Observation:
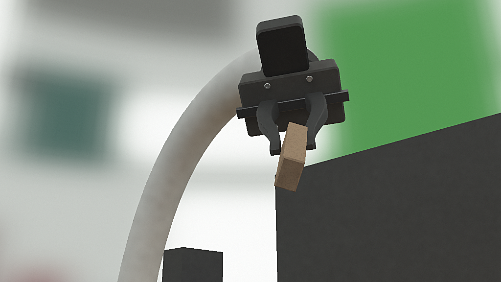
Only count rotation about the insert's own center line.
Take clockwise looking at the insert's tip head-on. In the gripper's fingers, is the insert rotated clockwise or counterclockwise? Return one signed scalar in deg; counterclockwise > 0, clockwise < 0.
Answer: -25
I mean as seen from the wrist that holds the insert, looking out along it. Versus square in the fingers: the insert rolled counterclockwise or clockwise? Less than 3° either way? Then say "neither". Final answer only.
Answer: counterclockwise
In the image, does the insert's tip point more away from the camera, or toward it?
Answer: toward
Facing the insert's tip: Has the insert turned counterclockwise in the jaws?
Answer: no
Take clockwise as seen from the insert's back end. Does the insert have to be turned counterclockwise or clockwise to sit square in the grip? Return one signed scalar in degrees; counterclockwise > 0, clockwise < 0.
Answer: -25
